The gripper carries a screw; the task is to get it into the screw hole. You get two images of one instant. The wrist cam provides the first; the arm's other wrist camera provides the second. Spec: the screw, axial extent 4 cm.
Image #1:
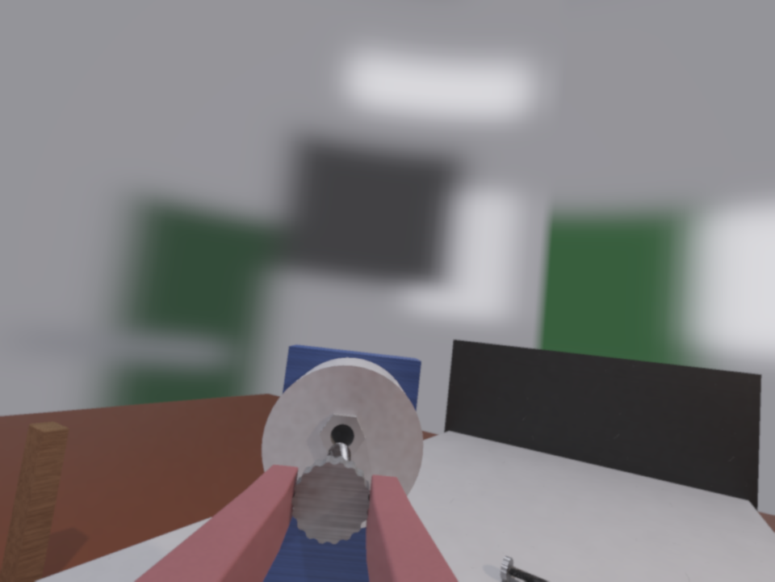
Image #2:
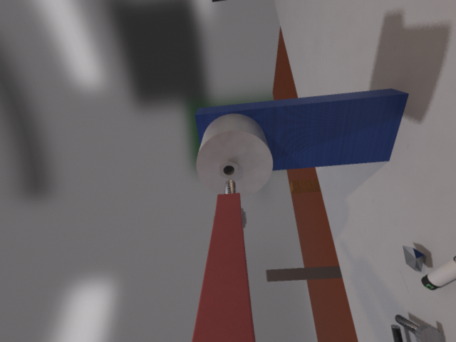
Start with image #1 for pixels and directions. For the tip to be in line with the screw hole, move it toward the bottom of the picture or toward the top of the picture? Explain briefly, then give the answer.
Tip at [339, 454], screw hole at [342, 436]
Gap along the axis ≈ 20.1 mm
Pushed straight in, it lands at [342, 439]
Its miss has a component of 3.0 px toward the bottom of the picture
Scale that way ≈ 2.68 px/mm
Offset = 3.0 / 2.68 = 1.1 mm
Answer: up
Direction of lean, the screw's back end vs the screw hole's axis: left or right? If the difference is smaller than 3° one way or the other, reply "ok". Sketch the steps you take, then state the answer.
Tip at [339, 454]
30 mm back along its center line: [333, 487]
If it were straight, that would be at [333, 487]
The difference has a component of 0.4 px right
At about 3.77 px/mm, that's 0.4 / 3.77 = 0.1 mm
Its back end leans asin(0.1 / 30) = 0° that way
Answer: ok
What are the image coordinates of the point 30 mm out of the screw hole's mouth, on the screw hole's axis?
[337, 459]
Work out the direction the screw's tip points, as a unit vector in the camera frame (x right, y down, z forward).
[-0.06, 0.09, 0.99]
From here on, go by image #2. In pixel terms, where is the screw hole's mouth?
[229, 170]
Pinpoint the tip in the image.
[230, 183]
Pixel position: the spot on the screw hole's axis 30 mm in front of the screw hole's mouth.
[228, 191]
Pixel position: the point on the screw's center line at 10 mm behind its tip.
[230, 191]
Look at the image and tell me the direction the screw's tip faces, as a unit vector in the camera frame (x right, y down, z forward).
[0.01, -0.50, 0.87]
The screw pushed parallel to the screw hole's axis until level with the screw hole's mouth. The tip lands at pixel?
[230, 170]
